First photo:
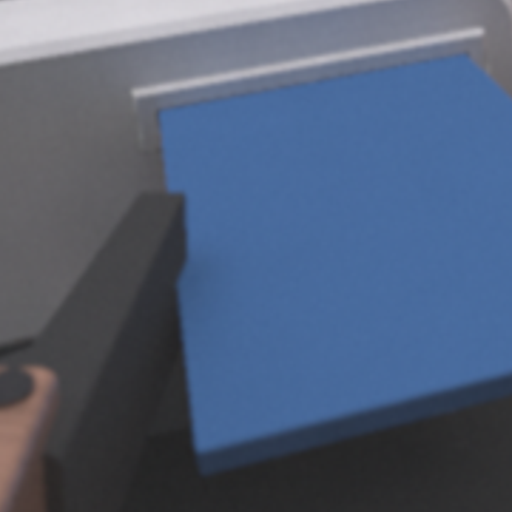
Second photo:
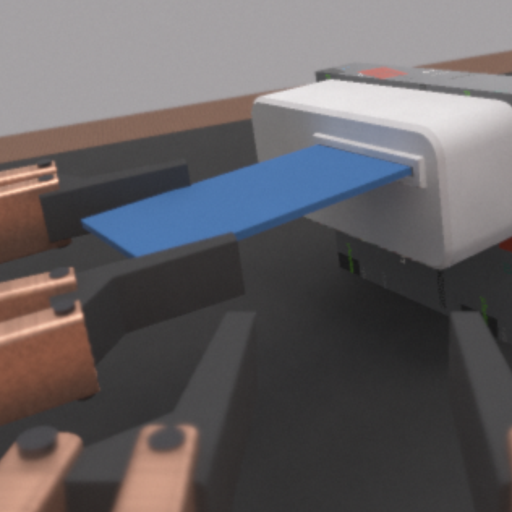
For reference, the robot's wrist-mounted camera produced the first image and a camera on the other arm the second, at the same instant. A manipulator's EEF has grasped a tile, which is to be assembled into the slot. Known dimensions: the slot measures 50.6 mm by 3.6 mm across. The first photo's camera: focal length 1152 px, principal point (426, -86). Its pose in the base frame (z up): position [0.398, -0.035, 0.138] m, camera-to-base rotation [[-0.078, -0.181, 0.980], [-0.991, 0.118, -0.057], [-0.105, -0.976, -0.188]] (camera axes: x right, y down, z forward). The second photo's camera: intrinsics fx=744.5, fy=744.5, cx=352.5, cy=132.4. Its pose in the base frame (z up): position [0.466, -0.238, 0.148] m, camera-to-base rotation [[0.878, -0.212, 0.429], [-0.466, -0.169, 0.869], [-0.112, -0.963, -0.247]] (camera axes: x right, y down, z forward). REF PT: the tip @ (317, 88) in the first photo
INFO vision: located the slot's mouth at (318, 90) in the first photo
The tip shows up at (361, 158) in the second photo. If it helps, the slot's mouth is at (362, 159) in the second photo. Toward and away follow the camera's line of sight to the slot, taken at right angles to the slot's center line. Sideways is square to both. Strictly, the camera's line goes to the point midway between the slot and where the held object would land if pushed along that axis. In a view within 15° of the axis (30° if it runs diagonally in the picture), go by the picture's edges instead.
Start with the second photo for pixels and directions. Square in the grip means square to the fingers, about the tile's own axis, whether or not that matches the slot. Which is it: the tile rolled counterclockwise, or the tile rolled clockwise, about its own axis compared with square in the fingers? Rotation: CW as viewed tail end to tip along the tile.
Counterclockwise
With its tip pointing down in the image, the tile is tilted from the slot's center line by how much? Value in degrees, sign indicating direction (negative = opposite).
-1
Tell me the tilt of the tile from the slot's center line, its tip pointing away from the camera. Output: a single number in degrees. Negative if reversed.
0
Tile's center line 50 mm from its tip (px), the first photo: (388, 219)
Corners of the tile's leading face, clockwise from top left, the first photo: (158, 110), (465, 53), (466, 67), (161, 125)
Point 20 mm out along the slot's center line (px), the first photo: (341, 133)
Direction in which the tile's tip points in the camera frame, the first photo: [-0.26, -0.17, 0.95]
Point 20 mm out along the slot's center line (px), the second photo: (313, 175)
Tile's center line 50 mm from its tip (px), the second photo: (230, 203)
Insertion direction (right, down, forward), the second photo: [0.78, -0.24, 0.58]
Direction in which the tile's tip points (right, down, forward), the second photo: [0.78, -0.25, 0.58]
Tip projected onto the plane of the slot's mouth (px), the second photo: (362, 157)
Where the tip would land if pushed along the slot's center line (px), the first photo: (317, 87)
